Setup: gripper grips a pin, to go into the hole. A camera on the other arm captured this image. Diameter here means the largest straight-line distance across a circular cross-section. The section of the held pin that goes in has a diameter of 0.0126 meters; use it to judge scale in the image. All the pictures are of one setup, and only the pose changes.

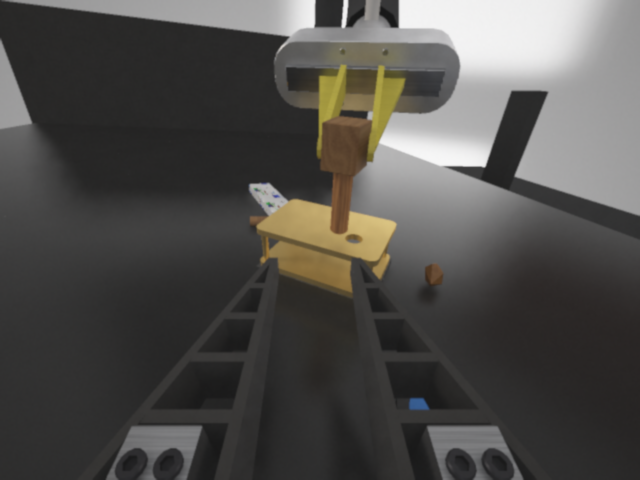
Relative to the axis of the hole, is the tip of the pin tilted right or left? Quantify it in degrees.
Left, 1°
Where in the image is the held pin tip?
[338, 230]

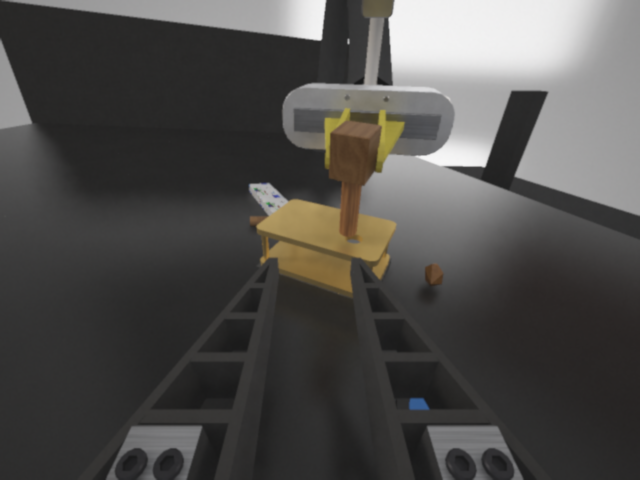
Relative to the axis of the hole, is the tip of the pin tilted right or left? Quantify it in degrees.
0°
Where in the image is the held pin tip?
[347, 232]
